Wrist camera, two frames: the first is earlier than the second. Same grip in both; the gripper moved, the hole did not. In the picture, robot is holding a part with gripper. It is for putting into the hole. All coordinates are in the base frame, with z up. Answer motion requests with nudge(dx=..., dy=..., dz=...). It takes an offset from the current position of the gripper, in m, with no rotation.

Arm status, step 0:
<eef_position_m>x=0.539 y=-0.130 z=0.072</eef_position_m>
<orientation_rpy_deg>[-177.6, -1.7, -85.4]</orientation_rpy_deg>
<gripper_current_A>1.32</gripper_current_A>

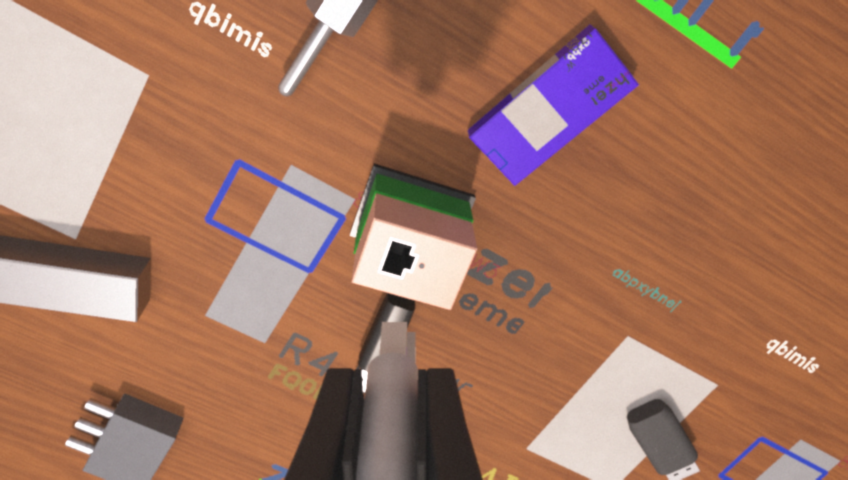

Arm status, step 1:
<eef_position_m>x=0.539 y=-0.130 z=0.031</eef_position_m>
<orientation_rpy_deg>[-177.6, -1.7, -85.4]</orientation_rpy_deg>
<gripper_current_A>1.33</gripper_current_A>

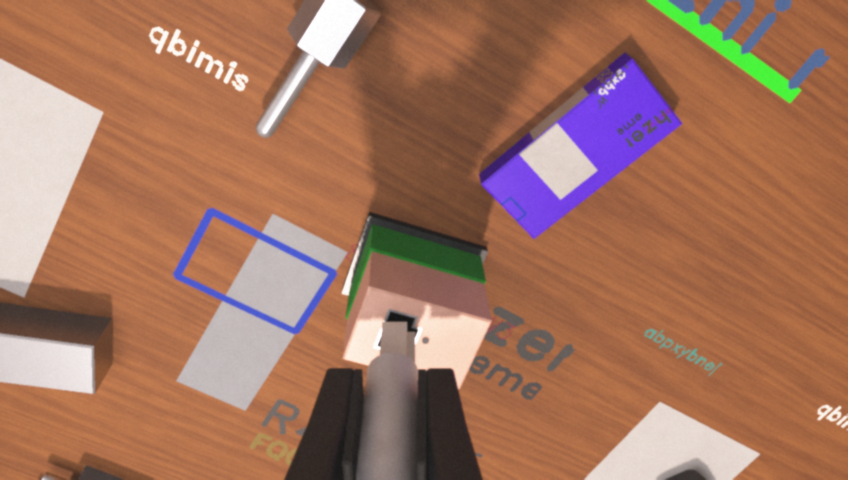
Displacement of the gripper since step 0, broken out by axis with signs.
x=0.000 y=0.000 z=-0.041

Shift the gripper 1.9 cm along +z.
nudge(dx=0.000, dy=0.000, dz=0.019)
